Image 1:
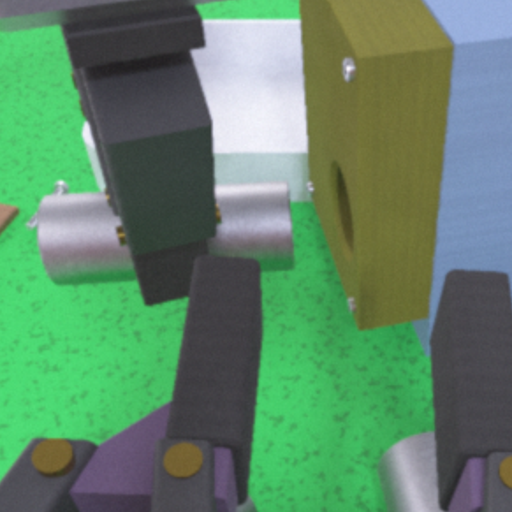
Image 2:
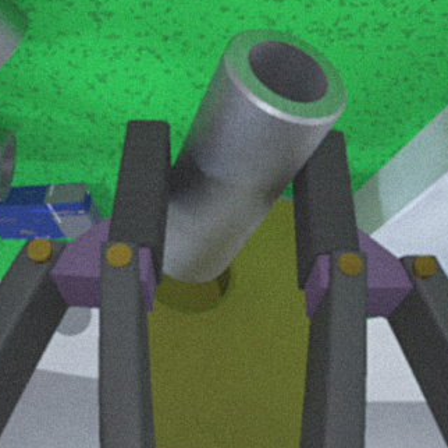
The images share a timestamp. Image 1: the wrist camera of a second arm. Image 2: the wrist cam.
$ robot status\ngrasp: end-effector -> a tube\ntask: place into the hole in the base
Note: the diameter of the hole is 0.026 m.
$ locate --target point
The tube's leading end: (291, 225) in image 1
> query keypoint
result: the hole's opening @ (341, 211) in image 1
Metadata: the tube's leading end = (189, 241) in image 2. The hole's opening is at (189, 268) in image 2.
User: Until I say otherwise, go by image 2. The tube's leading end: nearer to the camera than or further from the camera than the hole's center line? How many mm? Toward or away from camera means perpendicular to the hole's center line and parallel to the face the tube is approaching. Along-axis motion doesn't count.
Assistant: further, 0.4 mm
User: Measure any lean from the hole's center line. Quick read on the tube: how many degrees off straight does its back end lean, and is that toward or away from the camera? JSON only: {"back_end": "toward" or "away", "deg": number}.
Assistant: {"back_end": "away", "deg": 2}
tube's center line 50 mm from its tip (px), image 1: (113, 237)
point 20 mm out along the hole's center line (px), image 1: (273, 222)
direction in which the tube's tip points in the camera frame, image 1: [1.00, -0.08, 0.06]
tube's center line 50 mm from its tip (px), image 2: (255, 127)
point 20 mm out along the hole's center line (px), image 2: (197, 236)
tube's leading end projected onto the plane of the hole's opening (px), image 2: (183, 265)
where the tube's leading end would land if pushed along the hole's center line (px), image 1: (343, 217)
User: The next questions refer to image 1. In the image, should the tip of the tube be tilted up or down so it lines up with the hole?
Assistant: up
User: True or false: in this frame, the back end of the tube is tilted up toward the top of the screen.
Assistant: True
